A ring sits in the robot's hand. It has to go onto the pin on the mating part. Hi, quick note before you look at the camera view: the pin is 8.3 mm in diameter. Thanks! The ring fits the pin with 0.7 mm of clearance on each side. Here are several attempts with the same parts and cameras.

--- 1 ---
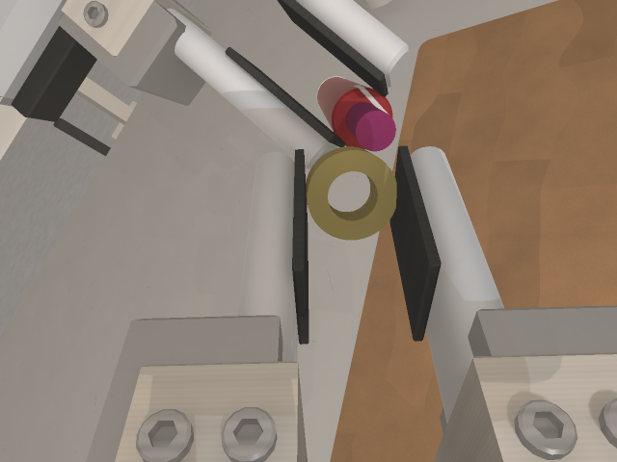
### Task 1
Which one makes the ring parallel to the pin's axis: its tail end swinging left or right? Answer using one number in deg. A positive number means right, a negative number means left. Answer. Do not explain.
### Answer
-2

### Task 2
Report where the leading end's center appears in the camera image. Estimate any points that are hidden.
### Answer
x=347, y=189

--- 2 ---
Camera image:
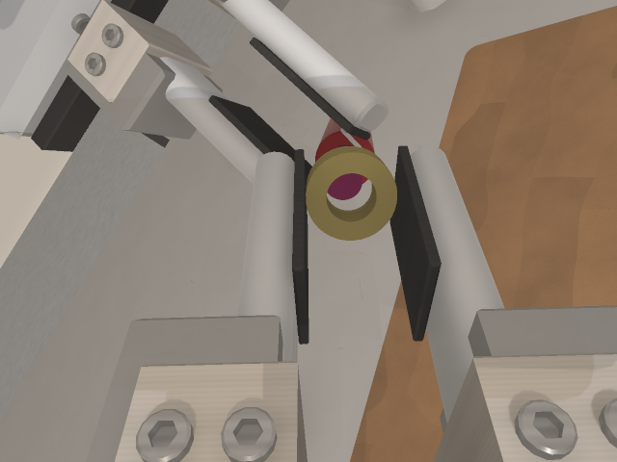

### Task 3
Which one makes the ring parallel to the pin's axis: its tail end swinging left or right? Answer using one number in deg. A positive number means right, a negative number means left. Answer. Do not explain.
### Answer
-5

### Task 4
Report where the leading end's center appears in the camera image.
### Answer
x=348, y=188

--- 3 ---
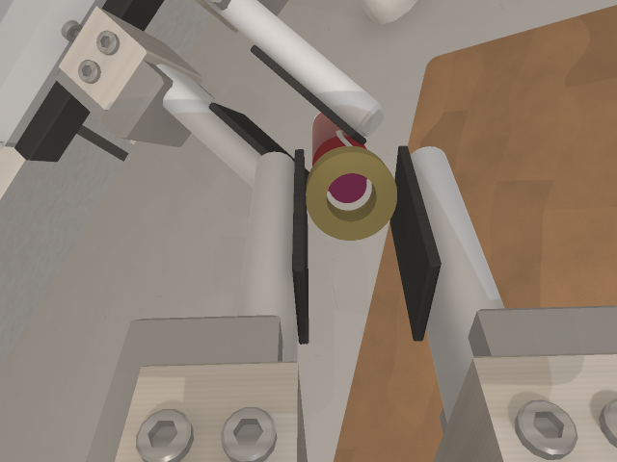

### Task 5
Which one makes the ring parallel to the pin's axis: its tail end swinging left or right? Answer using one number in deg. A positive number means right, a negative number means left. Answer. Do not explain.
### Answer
0

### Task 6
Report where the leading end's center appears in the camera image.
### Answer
x=348, y=188
